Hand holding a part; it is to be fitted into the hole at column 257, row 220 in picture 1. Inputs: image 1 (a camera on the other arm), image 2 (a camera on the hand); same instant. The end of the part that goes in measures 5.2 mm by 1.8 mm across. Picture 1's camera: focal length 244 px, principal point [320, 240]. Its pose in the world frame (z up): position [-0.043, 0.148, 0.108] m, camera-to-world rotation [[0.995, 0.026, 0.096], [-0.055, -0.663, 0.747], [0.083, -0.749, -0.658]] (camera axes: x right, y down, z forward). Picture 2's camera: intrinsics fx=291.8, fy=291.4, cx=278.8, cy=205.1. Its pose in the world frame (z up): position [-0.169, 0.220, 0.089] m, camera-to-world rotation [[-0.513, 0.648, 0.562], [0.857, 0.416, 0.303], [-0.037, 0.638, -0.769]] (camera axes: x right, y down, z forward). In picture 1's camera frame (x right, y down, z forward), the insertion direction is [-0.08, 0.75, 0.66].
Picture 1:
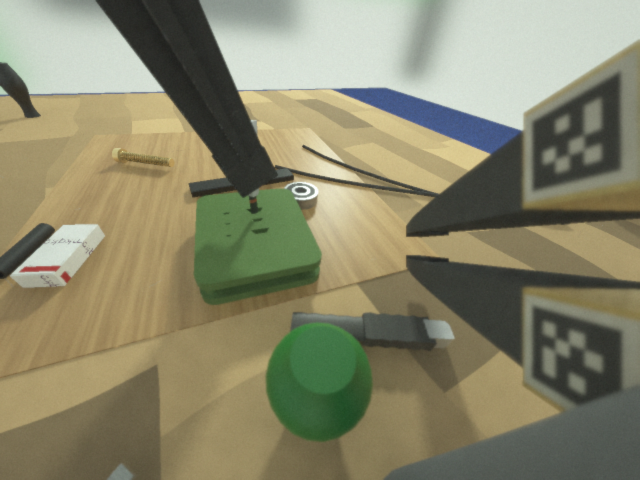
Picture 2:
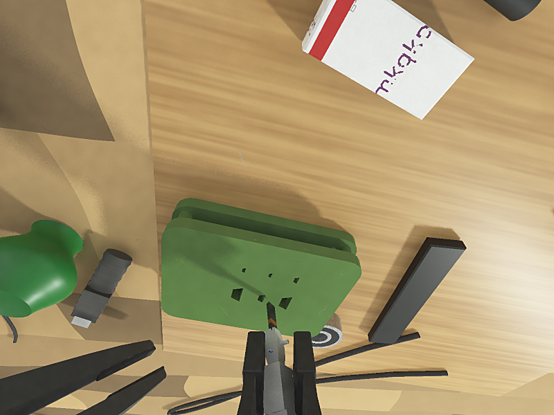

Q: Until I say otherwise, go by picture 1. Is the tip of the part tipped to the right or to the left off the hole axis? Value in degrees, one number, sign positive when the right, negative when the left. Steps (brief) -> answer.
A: Tip at [255, 212]
10 mm back along its center line: [253, 197]
If it were straight, that would be at [253, 198]
The difference has a component of 0.4 px to the left
At about 1.76 px/mm, that's 0.4 / 1.76 = 0.2 mm
Its rear end leans asin(0.2 / 10) = 1° that way, so its tip points to the right
So: +1

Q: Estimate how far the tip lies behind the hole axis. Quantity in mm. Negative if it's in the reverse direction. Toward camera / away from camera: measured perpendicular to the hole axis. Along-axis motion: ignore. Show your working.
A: Picture 1: tip at [255, 212], hole at [257, 220]
Picture 2: tip at [270, 304], hole at [260, 298]
Let g be the gap along the axis, d the offset away from picture 1's camera, and s the offset to the right in picture 1
s ≈ -0.9 mm
In picture 1 it looks 4.4 mm out along the axis: 0.8 g + 0.6 d = 4.4
In picture 2 it looks 4.2 mm across the axis (right is positive): 0.97 d - 0.24 s = 4.2
Solving: g = 2.4 mm, d = 4.1 mm
So: +4.1

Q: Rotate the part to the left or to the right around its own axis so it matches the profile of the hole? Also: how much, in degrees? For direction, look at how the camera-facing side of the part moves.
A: left, 42°

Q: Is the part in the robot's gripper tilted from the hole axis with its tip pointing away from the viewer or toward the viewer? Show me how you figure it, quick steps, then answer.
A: Tip at [255, 212]
10 mm back along its center line: [253, 197]
If it were straight, that would be at [253, 198]
The difference has a component of 1.4 px away from the viewer
At about 0.91 px/mm, that's 1.4 / 0.91 = 1.5 mm
Its rear end leans asin(1.5 / 10) = 9° that way, so its tip points toward the viewer
So: toward
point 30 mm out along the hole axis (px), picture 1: [252, 174]
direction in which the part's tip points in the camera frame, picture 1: [-0.02, 0.84, 0.54]
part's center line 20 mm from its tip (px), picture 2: [275, 352]
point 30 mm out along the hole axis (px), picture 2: [253, 372]
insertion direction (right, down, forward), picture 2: [0.04, -0.64, 0.77]
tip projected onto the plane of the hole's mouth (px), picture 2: [270, 299]
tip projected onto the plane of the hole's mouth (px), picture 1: [255, 216]

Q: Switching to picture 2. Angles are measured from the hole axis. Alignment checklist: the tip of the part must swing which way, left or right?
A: right
